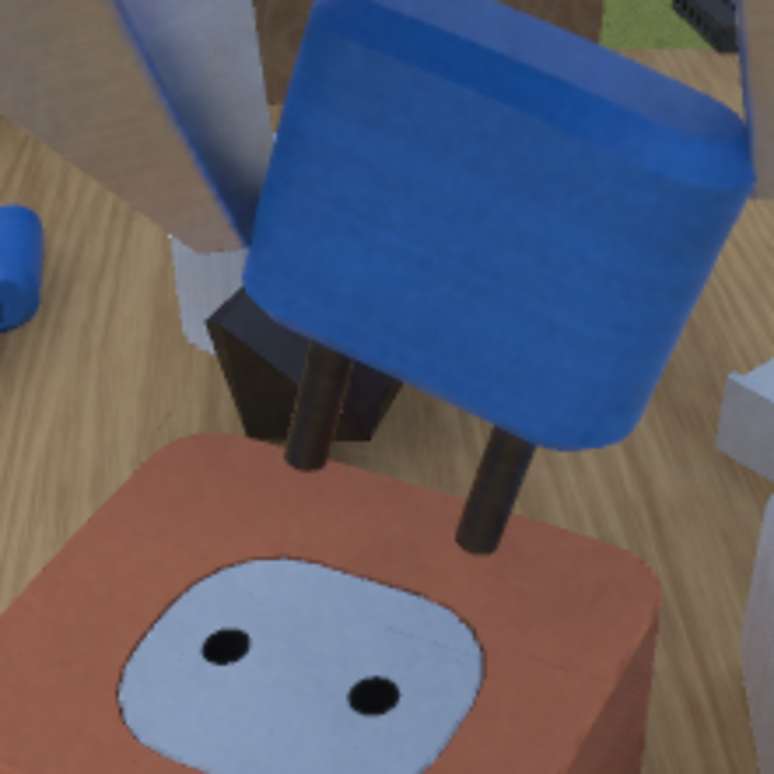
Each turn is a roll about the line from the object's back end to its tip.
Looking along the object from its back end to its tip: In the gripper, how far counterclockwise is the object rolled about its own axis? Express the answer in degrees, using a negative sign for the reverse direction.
-13

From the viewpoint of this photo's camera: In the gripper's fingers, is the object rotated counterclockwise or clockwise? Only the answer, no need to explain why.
clockwise
